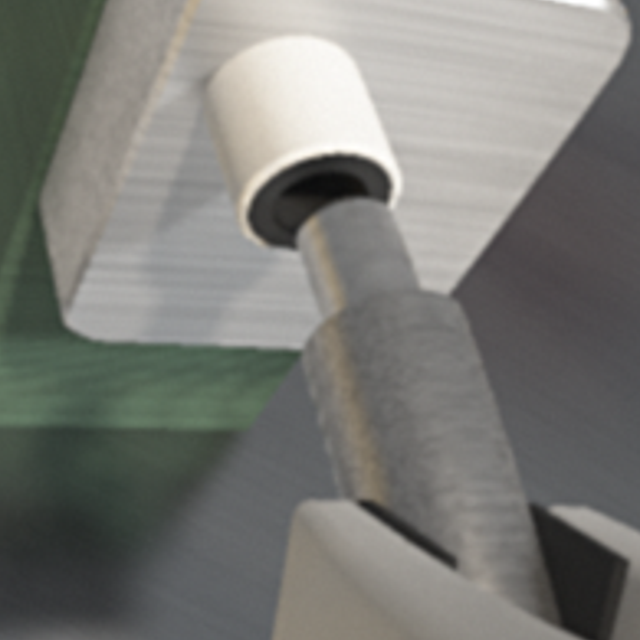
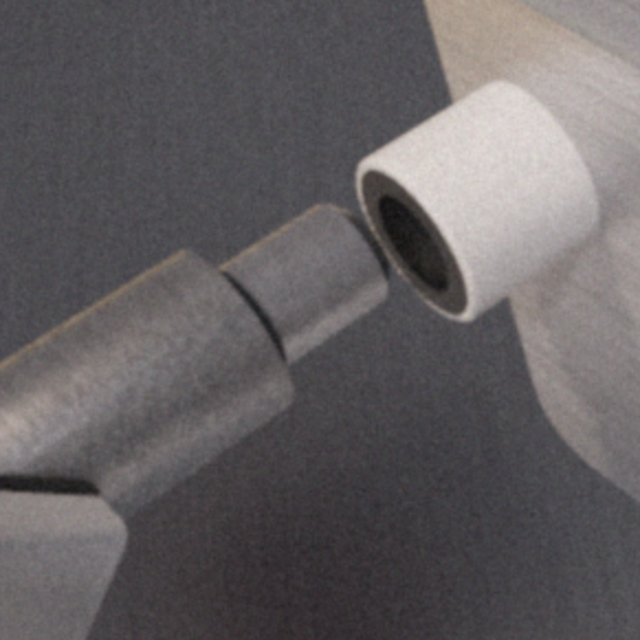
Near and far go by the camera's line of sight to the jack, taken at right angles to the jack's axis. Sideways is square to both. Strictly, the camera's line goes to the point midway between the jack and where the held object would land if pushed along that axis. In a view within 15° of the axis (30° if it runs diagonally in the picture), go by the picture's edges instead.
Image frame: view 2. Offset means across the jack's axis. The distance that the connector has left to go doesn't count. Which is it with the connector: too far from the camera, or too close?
Too close to the camera, 1.8 mm.
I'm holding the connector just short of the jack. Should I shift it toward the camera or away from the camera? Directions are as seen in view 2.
I should shift it away from the camera.
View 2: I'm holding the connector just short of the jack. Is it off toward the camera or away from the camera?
It's off toward the camera.
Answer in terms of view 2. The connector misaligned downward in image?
No
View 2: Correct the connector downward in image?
Yes
